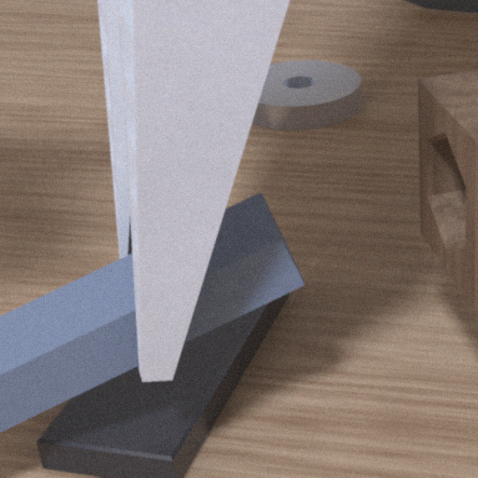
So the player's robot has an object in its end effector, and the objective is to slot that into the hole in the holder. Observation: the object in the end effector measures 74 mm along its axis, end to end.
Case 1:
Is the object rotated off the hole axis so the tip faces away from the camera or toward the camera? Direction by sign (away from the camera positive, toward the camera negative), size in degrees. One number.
-10

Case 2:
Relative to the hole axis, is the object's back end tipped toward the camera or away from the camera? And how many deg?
away, 10 degrees

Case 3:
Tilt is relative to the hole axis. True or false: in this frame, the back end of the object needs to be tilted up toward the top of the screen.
True

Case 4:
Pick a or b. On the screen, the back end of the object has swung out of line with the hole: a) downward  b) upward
a
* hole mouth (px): (445, 191)
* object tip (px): (282, 238)
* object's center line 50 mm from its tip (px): (50, 350)
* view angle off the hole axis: 73 degrees
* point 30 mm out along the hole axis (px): (301, 216)
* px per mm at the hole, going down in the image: 4.9
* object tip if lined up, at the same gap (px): (281, 220)
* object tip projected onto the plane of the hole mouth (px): (444, 209)
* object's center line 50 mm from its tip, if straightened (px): (20, 284)
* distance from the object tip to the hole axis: 4 mm
